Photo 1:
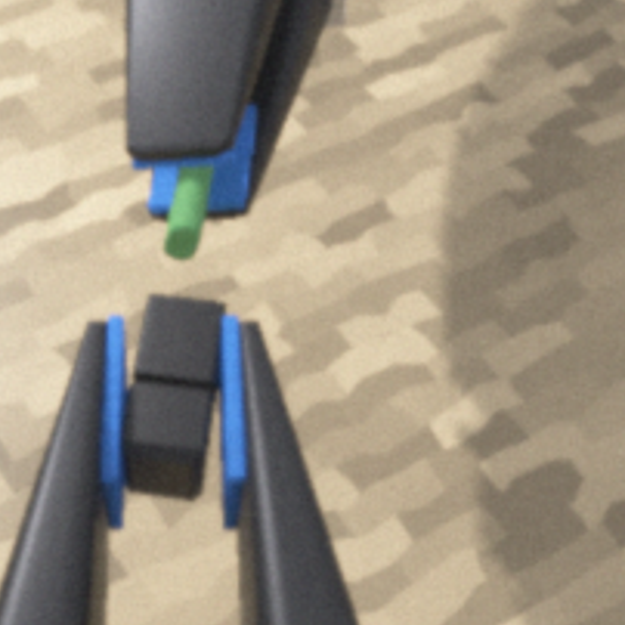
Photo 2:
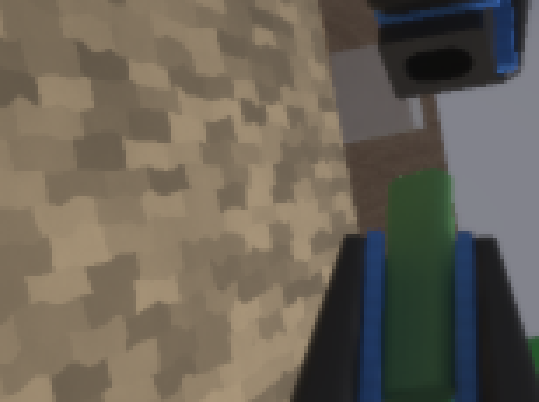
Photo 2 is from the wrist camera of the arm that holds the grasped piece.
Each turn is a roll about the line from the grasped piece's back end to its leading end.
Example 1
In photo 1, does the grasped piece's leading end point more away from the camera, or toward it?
toward
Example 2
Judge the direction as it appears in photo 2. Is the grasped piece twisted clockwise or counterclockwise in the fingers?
counterclockwise
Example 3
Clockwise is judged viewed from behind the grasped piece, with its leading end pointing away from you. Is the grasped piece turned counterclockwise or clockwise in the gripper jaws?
counterclockwise
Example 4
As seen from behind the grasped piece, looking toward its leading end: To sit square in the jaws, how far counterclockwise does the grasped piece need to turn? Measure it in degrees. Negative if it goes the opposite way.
-27
